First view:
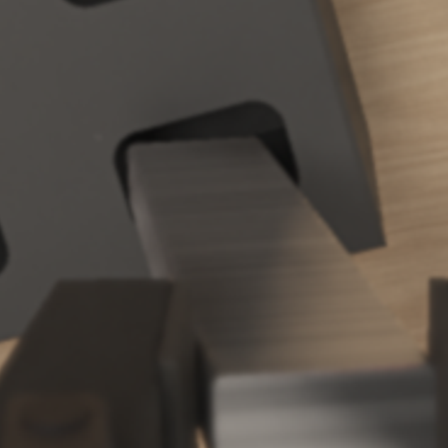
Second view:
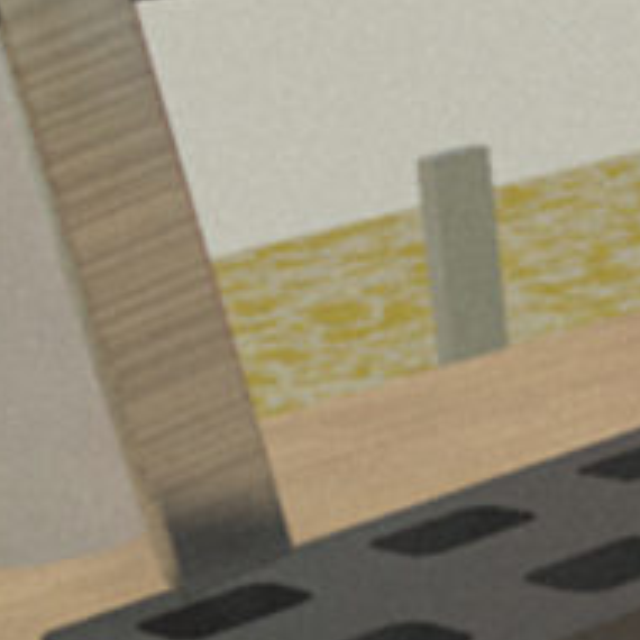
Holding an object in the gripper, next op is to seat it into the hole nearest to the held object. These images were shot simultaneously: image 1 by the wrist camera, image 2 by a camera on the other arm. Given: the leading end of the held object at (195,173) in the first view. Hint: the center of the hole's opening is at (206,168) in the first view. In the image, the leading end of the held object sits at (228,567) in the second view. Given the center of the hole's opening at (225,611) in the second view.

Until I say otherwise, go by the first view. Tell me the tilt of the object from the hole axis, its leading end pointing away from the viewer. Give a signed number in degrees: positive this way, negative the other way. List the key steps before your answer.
Leading end at (195,173)
50 mm back along its center line: (253,284)
If it were straight, that would be at (164,331)
The difference has a component of 58.7 px toward the viewer
At about 9.25 px/mm, that's 58.7 / 9.25 = 6.3 mm
Its tail end leans asin(6.3 / 50) = 7° that way, so its leading end points away from the viewer
Final answer: 7
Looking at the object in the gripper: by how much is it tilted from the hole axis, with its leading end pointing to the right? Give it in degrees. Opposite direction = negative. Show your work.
Leading end at (195,173)
50 mm back along its center line: (253,284)
If it were straight, that would be at (164,331)
The difference has a component of 77.9 px to the right
At about 10.12 px/mm, that's 77.9 / 10.12 = 7.7 mm
Its tail end leans asin(7.7 / 50) = 9° that way, so its leading end points to the left
Final answer: -9
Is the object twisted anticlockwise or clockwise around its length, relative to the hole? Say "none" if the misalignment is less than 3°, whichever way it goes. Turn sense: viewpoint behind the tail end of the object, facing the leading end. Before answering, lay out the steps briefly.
Across its leading end, its midline runs from (129,177) to (261,169)
Matched to the hole, that would run from (132,194) to (259,153)
So it's rolled about 14° clockwise
Final answer: Clockwise
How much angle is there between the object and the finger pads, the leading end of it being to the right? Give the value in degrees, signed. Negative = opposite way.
-10
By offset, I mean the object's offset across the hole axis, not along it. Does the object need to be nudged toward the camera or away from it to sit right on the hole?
Away from it
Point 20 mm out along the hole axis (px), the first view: (197,219)
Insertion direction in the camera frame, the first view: [0.09, -0.30, 0.95]
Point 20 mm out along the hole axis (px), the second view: (204,472)
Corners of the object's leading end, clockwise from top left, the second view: (161,582), (272,533), (297,551), (183,602)
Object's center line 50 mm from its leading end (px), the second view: (123,224)
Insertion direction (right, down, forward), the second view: [0.17, 0.93, 0.33]
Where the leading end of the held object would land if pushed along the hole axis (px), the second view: (235,611)
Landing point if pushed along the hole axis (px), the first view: (198,158)
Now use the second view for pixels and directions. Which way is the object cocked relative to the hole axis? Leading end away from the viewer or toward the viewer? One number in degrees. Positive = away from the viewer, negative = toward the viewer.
8
